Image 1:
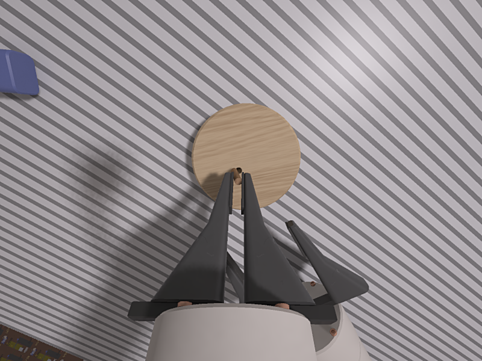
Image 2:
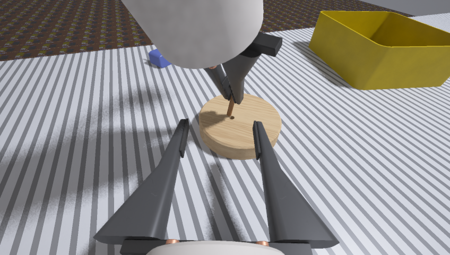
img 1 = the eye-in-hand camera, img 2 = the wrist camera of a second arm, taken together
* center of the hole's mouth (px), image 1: [238, 170]
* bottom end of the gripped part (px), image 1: [233, 170]
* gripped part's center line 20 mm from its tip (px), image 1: [236, 177]
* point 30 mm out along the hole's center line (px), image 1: [238, 182]
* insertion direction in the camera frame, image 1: [-0.01, -0.31, 0.95]
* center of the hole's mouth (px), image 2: [231, 117]
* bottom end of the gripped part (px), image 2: [228, 114]
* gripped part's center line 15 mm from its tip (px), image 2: [231, 103]
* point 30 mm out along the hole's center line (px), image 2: [233, 93]
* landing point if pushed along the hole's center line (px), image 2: [228, 116]
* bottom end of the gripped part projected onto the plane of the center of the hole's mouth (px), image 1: [234, 170]

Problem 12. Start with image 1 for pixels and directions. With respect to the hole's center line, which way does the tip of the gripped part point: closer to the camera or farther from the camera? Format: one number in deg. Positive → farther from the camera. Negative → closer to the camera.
+2

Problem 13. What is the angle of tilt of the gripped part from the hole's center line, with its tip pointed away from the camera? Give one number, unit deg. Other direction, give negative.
+2

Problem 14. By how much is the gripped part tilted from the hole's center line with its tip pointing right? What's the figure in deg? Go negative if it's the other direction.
-7
